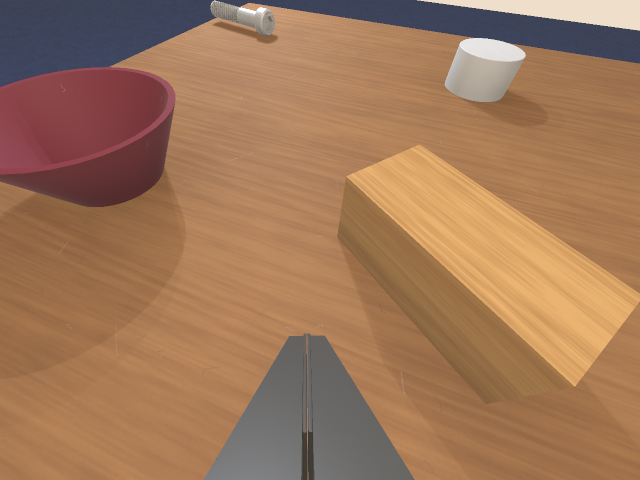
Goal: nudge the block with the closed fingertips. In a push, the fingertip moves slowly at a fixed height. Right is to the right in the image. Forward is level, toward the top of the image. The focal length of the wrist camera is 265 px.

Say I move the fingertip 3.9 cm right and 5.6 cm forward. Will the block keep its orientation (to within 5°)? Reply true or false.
false
